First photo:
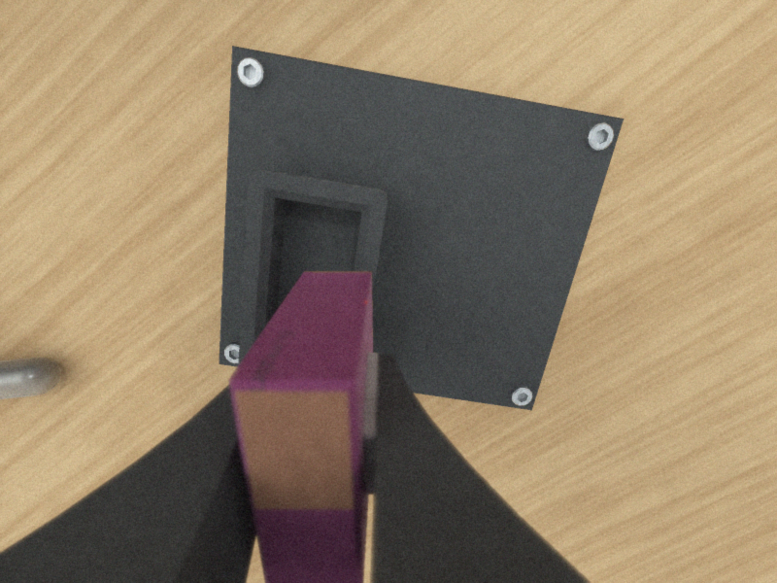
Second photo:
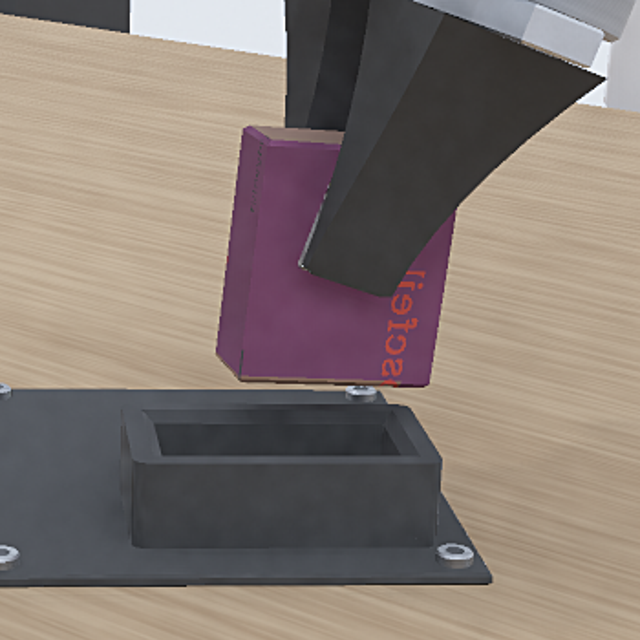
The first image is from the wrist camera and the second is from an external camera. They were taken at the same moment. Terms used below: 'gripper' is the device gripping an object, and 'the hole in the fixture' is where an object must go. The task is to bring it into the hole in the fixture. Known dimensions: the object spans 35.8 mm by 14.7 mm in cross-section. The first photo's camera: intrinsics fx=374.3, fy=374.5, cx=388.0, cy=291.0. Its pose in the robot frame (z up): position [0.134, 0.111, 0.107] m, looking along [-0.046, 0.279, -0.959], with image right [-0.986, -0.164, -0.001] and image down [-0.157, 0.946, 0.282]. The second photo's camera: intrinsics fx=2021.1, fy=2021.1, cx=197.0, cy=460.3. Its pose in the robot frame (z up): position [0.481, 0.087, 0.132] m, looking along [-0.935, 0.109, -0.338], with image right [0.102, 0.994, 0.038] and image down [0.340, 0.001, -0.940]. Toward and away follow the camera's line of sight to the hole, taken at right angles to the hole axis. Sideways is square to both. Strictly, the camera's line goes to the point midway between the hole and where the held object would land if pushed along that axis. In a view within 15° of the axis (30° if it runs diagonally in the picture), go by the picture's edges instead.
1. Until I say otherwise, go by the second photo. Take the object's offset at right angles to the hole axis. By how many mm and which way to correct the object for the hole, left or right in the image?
7 mm left
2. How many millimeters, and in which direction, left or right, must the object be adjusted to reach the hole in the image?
7 mm, left
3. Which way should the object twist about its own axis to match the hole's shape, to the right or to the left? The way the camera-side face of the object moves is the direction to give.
Left
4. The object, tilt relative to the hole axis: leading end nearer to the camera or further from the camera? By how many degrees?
Nearer, 1 degree
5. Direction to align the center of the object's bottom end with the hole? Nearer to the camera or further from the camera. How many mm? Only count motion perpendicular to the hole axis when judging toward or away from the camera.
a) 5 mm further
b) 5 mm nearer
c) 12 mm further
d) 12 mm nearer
d
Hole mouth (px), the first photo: (307, 290)
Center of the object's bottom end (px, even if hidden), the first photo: (342, 342)
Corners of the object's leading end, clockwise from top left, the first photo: (309, 274), (367, 274), (370, 402), (319, 402)
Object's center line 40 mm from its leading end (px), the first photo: (307, 483)
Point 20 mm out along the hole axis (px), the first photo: (286, 319)
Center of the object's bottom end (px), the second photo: (321, 374)
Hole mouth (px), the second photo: (277, 432)
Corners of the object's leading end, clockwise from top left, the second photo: (220, 360), (396, 366), (421, 388), (241, 382)
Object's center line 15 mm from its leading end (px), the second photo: (332, 293)
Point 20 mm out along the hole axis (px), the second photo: (283, 322)
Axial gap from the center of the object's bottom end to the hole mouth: 7 mm
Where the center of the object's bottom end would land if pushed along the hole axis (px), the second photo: (318, 413)
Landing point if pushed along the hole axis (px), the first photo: (345, 330)
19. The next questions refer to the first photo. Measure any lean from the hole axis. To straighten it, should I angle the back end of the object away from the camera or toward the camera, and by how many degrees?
Toward the camera, 4 degrees
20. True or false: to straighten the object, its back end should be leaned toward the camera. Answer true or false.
true
